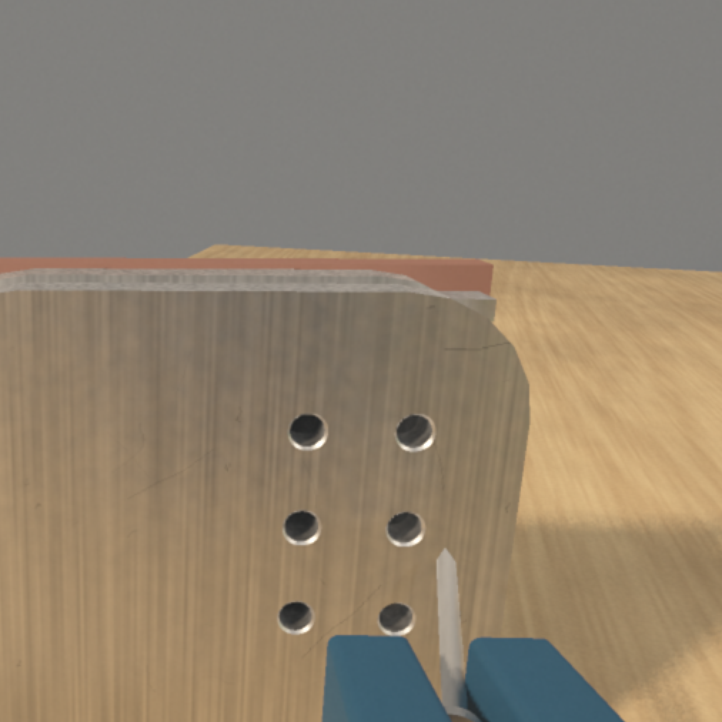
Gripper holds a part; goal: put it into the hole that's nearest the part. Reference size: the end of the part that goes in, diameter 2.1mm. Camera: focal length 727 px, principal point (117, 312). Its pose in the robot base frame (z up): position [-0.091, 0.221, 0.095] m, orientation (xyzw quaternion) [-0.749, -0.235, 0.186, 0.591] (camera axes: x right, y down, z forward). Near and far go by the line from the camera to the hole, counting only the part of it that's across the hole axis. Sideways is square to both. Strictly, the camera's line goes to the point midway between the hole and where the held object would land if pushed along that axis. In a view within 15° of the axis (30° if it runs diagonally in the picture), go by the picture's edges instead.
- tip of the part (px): (445, 549)
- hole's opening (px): (405, 529)
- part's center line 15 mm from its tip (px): (449, 622)
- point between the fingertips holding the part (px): (433, 695)
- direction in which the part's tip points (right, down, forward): [0.37, -0.22, 0.90]
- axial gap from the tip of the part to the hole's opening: 6 mm
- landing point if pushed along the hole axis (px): (425, 523)
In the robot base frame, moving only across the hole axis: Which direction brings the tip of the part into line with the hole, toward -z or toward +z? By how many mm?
-z, 1 mm
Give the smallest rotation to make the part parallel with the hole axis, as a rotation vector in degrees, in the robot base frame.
[0, 0, 20]
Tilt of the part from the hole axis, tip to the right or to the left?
right
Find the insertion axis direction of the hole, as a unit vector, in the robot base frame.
[-0.55, 0.84, 0.00]
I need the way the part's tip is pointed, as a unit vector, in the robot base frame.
[-0.22, 0.97, 0.01]
